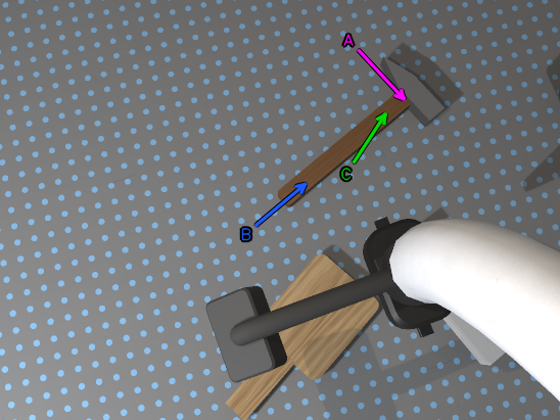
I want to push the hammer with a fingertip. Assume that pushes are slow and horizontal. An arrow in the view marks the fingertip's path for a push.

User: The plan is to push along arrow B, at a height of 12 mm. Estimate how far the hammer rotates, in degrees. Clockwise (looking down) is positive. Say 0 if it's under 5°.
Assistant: 0
